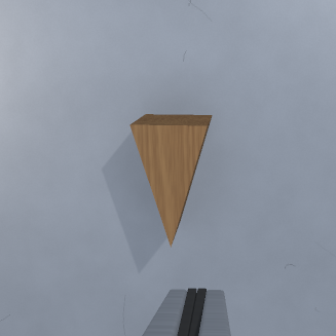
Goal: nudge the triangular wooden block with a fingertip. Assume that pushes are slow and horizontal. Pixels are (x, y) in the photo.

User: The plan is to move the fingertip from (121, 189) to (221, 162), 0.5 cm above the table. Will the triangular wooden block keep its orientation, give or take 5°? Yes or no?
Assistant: No
